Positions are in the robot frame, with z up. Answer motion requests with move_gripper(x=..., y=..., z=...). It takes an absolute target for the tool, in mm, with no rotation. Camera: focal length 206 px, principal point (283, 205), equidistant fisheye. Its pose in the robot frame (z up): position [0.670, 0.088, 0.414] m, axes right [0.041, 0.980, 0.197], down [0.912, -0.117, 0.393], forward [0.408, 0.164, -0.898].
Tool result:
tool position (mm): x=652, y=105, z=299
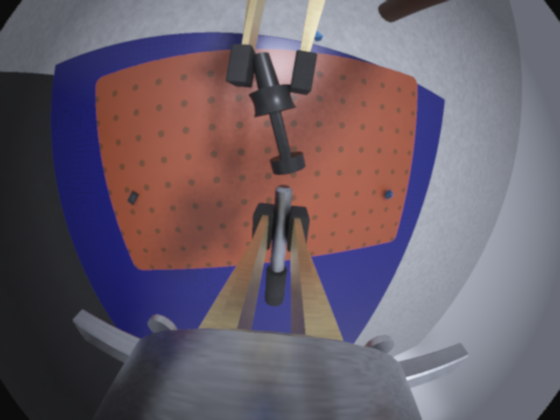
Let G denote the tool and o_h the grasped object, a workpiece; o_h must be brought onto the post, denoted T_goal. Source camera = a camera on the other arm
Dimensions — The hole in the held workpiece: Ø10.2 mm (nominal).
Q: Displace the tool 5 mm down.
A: move_gripper(x=652, y=105, z=294)
